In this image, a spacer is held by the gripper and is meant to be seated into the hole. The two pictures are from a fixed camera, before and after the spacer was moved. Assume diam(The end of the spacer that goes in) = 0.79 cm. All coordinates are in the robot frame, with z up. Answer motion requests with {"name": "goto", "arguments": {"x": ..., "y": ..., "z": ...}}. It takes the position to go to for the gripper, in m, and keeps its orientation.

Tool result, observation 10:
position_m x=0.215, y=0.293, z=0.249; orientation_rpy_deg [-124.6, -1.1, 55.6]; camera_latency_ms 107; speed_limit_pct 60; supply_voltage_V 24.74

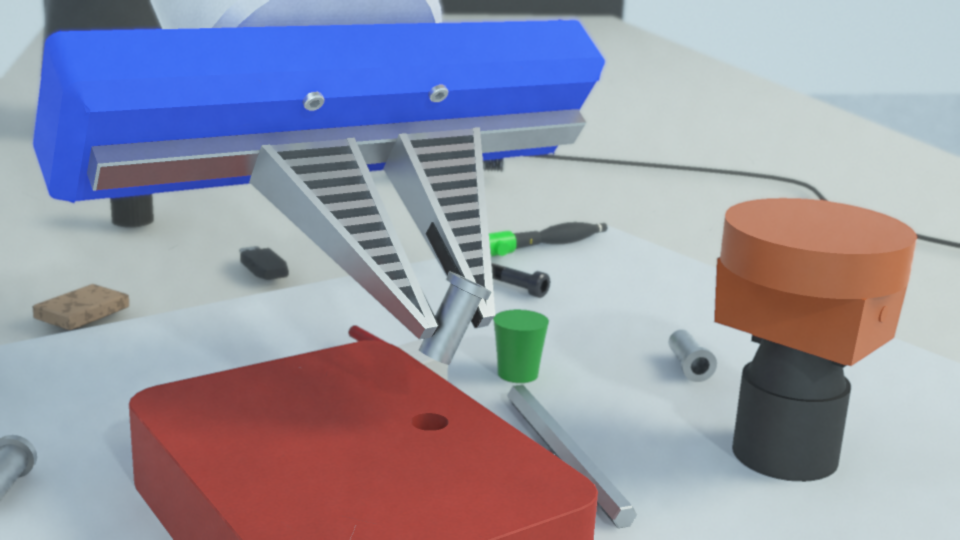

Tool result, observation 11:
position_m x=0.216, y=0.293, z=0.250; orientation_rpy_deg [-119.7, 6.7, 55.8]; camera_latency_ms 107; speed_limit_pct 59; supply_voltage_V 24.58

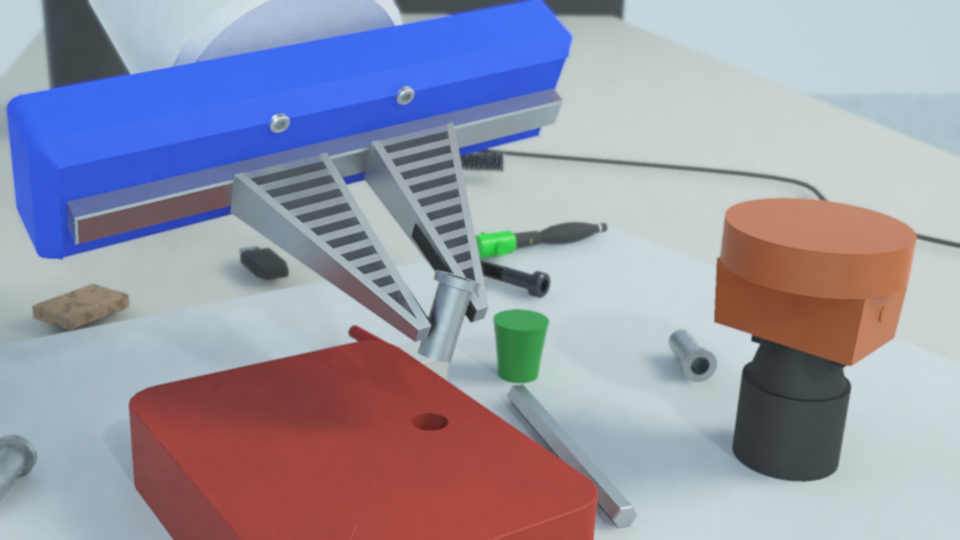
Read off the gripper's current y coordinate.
0.293
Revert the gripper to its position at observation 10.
{"name": "goto", "arguments": {"x": 0.215, "y": 0.293, "z": 0.249}}
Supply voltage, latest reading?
24.58 V
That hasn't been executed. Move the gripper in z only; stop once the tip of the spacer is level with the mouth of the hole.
{"name": "goto", "arguments": {"x": 0.216, "y": 0.293, "z": 0.233}}
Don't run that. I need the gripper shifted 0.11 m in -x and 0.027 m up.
{"name": "goto", "arguments": {"x": 0.106, "y": 0.293, "z": 0.277}}
